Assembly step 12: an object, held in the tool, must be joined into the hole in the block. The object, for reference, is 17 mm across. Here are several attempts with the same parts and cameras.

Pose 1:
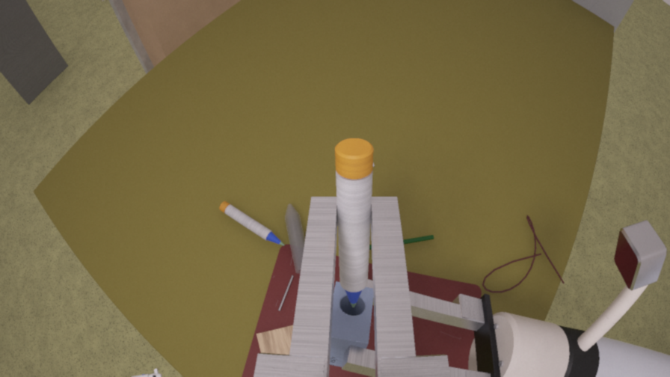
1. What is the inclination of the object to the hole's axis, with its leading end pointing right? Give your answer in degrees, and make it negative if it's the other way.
8

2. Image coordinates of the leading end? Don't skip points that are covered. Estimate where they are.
x=353, y=306

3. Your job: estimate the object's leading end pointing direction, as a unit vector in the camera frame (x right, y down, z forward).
[0.04, 0.79, 0.61]

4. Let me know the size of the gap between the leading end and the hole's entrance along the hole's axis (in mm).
0 mm

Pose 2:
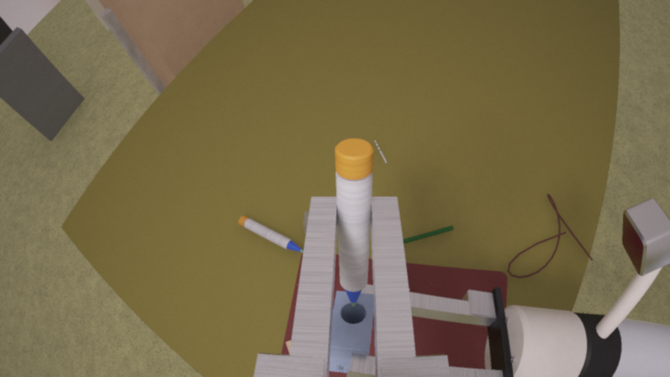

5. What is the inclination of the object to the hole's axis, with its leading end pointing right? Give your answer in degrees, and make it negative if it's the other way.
0

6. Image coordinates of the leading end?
x=353, y=305

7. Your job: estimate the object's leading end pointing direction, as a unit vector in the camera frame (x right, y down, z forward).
[0.04, 0.79, 0.61]

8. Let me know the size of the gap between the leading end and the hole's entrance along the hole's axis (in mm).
5 mm

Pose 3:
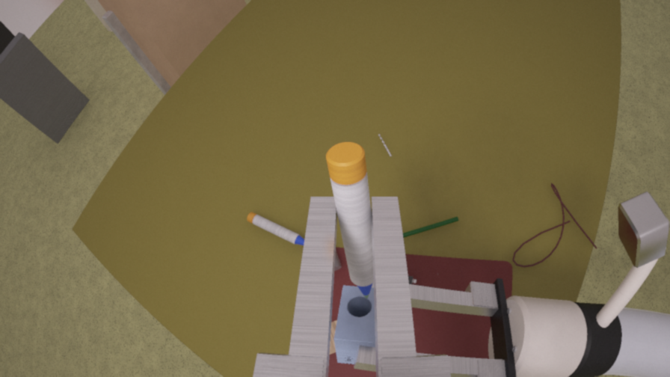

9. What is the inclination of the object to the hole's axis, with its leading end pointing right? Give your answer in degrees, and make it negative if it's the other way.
4

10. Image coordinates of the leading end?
x=366, y=297

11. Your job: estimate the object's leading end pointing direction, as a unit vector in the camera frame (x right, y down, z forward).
[0.14, 0.73, 0.66]

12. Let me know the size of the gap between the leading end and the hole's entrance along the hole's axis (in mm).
12 mm

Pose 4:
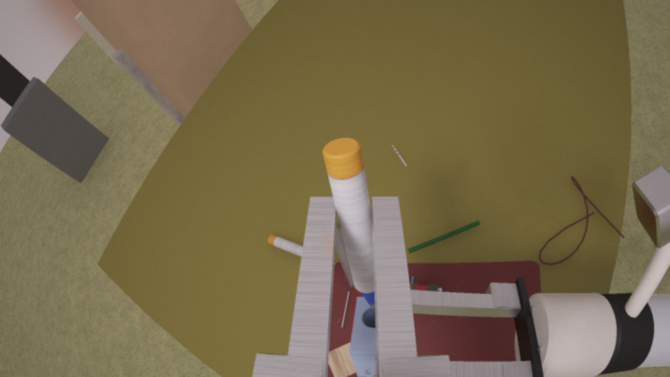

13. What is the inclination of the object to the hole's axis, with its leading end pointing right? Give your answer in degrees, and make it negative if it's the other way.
0

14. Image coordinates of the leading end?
x=372, y=307

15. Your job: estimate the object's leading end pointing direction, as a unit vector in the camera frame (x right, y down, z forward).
[0.19, 0.80, 0.57]

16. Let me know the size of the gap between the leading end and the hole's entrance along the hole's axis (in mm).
11 mm
